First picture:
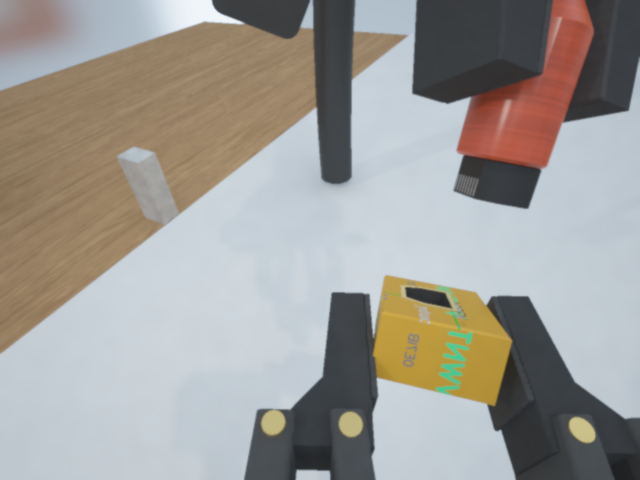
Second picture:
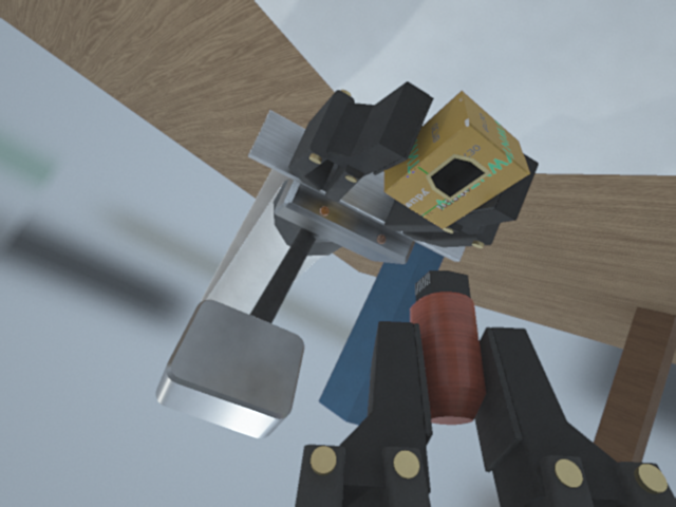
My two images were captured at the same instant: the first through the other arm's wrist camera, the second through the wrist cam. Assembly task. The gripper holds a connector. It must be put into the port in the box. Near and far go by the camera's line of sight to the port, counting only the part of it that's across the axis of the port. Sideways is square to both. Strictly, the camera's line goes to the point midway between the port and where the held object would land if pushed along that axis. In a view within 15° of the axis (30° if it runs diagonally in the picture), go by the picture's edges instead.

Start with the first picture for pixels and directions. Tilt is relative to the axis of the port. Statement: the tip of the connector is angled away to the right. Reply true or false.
false

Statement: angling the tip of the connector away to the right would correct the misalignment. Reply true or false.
true

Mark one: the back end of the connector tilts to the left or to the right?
right

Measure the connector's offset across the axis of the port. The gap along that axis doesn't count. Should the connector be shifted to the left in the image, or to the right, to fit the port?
It should be shifted to the left.

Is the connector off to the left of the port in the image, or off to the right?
It's off to the right.

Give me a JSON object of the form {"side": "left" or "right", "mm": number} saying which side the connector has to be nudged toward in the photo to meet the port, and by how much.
{"side": "left", "mm": 8.2}

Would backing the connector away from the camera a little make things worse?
No

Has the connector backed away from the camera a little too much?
No

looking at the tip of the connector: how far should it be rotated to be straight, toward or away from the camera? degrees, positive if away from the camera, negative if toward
-4°

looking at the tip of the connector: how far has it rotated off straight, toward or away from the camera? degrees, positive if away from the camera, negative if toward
+4°
